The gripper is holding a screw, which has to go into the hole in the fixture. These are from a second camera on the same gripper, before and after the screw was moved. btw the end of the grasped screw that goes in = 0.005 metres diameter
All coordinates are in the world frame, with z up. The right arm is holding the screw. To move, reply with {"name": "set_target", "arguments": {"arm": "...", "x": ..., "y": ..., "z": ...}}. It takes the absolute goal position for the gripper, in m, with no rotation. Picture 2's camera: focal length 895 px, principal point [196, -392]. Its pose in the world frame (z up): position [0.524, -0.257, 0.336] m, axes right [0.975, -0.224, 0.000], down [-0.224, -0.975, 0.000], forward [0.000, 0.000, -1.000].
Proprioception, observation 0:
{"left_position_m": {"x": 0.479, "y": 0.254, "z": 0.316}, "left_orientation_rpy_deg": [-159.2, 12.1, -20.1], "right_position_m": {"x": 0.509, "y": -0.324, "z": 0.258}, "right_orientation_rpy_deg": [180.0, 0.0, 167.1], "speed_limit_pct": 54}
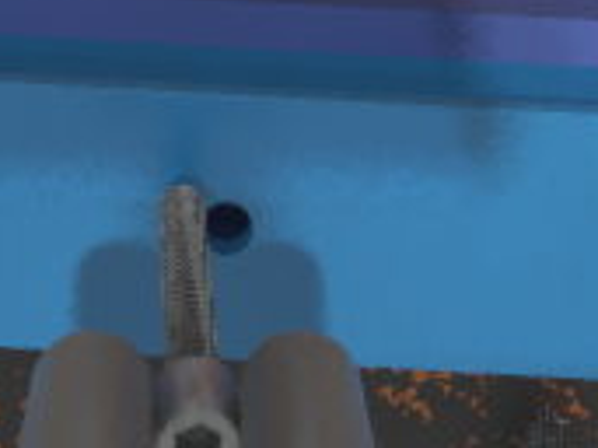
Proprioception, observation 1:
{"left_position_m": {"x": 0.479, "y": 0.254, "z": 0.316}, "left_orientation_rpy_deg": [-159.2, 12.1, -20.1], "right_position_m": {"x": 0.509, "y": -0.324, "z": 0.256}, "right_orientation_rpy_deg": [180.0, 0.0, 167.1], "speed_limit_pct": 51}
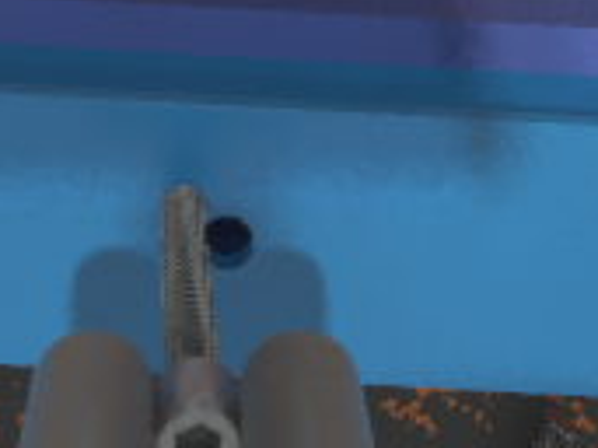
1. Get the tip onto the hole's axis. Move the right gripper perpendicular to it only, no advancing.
{"name": "set_target", "arguments": {"arm": "right", "x": 0.513, "y": -0.330, "z": 0.256}}
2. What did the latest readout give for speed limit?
51%
